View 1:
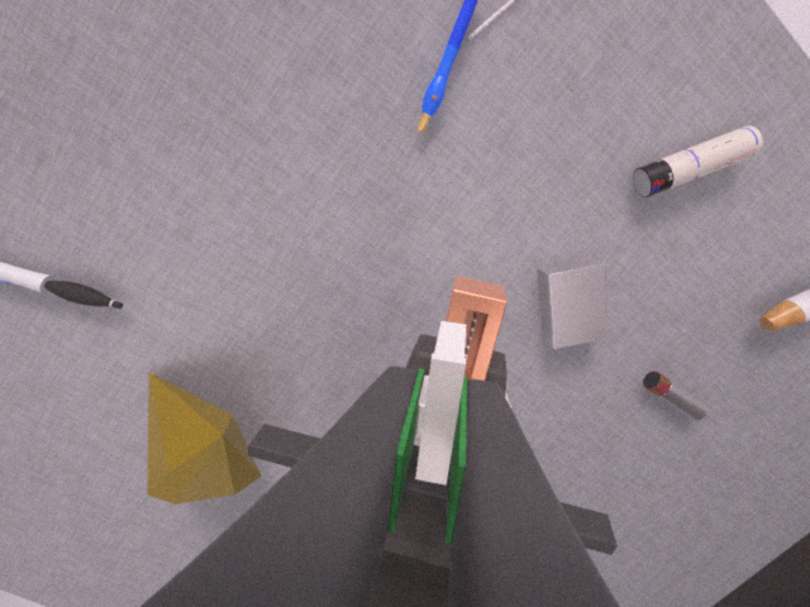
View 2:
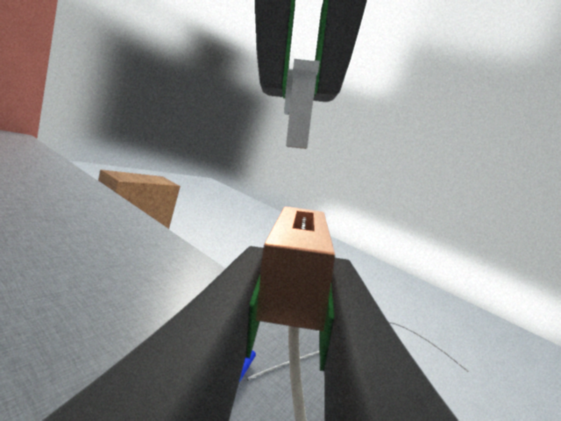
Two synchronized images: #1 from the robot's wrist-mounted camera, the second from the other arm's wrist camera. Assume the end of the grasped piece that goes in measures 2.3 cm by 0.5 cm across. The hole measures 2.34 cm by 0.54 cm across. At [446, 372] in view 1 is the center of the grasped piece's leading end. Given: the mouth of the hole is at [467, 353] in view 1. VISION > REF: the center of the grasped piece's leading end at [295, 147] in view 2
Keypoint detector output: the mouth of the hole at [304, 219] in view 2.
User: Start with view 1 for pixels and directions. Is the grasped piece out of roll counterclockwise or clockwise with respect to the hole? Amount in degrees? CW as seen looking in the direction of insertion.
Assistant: 5 degrees counterclockwise
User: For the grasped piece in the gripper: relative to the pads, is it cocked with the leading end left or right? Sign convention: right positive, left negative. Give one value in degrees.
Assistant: 0
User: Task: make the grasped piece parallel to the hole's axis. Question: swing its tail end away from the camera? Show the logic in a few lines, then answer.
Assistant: If it were straight, the grasped piece would be seen about 26° from end-on
It's seen about 29° from end-on
Its tail end leans 29 - 26 = 3° away from the camera, so its leading end points toward the camera
Answer: No
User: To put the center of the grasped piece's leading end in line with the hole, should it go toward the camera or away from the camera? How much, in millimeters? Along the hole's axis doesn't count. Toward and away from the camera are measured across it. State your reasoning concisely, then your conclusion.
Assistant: View 1: leading end at [446, 372], hole at [467, 353]
View 2: leading end at [295, 147], hole at [304, 219]
Let g be the gap along the axis, d the offset away from view 1's camera, and s the offset to the right in view 1
s ≈ -4.4 mm
In view 1 it looks 4.0 mm out along the axis: 0.4 g + 0.91 d + 0.05 s = 4.0
In view 2 it looks 19.0 mm out along the axis: 0.98 g - 0.21 d + 0.04 s = 19.0
Solving: g = 18.8 mm, d = -3.6 mm
Answer: 3.6 mm away
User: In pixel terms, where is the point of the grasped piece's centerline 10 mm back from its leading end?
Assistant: [442, 398]
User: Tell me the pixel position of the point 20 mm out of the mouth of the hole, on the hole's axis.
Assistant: [466, 392]
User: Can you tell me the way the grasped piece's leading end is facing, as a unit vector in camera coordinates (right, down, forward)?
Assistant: [0.16, -0.33, 0.93]
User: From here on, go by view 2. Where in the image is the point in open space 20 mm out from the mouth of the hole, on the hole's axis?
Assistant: [314, 144]
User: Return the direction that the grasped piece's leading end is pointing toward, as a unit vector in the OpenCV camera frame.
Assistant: [-0.10, 0.97, 0.23]
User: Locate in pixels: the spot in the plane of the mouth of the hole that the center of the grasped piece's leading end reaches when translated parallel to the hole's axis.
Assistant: [287, 215]
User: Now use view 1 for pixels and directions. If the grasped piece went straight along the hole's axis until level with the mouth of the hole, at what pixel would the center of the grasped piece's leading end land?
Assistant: [450, 339]
